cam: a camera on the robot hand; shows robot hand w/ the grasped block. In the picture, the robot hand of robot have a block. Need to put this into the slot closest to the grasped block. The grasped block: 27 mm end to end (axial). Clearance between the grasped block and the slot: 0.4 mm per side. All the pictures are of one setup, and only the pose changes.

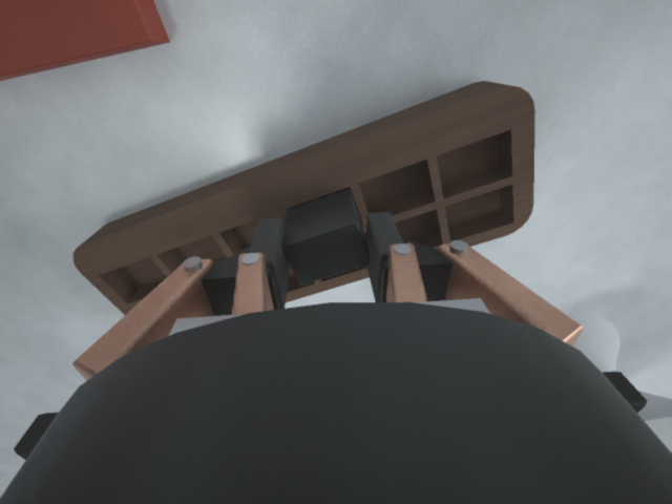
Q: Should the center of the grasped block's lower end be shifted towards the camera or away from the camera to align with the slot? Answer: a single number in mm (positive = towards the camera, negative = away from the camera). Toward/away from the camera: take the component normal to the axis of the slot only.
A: 0.0
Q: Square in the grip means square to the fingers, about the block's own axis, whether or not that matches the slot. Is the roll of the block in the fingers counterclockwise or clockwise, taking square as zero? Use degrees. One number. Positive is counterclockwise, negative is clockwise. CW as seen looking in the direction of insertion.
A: 17.4
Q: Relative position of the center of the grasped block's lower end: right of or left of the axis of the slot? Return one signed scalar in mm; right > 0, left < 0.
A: 0.0
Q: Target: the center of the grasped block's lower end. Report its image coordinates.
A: (325, 217)
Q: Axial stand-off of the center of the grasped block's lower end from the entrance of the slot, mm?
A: 0.2 mm

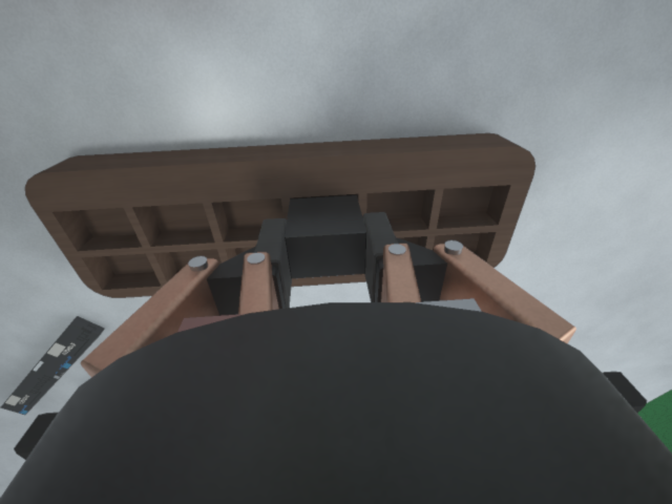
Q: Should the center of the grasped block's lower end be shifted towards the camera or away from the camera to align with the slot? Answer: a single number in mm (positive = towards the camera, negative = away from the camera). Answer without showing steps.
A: -0.1
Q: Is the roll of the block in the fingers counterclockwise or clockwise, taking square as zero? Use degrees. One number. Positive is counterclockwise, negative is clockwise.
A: 0.0
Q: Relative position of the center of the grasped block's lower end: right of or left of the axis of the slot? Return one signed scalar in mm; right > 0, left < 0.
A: -0.4
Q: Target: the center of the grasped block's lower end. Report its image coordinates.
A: (324, 216)
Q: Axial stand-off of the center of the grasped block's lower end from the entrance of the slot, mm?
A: 0.2 mm

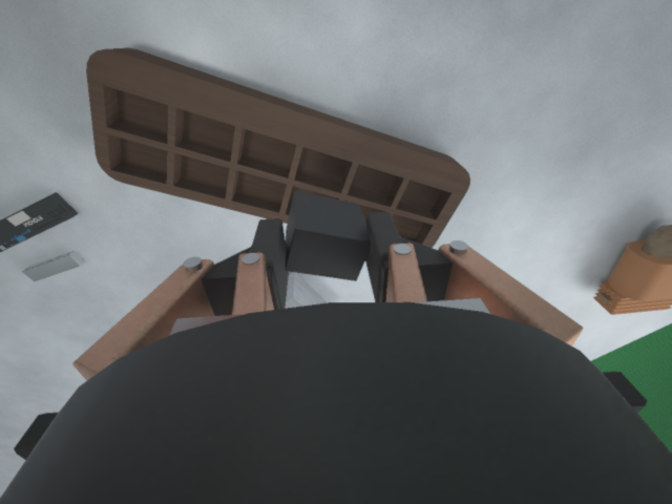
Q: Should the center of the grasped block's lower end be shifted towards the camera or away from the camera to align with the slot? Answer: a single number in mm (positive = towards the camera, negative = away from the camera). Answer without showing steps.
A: 1.1
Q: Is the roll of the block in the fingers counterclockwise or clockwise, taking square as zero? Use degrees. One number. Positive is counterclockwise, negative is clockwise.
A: -18.2
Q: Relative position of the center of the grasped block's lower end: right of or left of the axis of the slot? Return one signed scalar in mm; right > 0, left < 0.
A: -1.7
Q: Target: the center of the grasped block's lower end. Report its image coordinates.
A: (321, 216)
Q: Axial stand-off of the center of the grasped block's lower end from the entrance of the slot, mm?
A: 46.1 mm

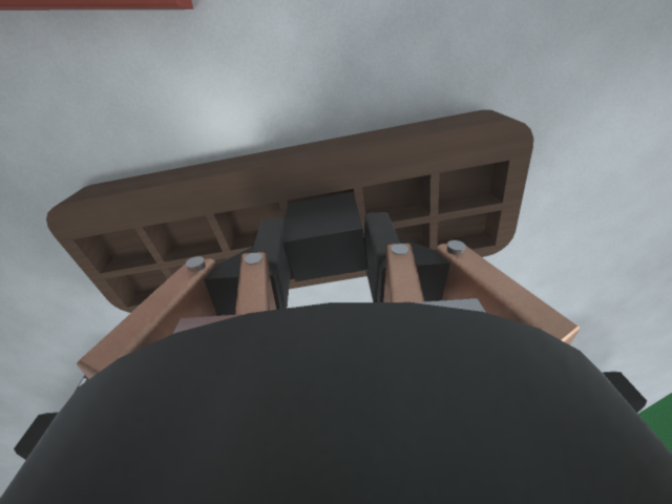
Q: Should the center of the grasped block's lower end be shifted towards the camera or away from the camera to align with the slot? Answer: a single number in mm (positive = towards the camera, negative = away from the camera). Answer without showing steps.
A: -0.2
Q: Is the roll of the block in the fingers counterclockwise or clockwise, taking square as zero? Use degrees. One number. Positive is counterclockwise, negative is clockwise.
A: 7.5
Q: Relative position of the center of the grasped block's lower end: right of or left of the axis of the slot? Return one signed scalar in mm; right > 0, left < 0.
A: 0.0
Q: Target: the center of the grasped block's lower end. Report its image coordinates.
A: (324, 216)
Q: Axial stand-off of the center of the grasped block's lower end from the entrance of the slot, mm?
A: 2.0 mm
